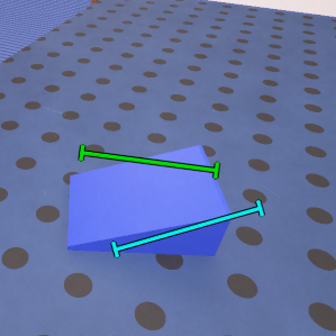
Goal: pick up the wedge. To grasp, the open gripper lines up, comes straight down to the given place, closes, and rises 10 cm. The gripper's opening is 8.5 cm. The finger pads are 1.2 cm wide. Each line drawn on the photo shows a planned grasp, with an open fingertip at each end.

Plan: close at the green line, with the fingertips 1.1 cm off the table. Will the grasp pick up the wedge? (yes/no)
no
